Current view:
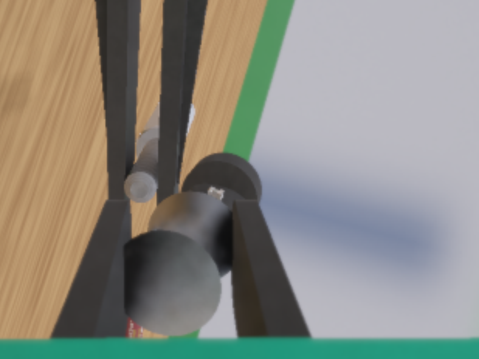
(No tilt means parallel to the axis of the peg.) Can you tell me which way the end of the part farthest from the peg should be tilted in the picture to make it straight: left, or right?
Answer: Right
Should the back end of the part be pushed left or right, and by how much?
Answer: Right, 8.8°
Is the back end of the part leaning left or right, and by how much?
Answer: Left, 8.8°
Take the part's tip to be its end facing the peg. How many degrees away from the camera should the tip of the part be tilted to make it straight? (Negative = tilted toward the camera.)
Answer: 3.0°
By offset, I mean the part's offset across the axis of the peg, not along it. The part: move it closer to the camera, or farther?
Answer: Farther
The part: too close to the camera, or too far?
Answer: Too close
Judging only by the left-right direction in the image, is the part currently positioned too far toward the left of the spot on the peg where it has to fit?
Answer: No
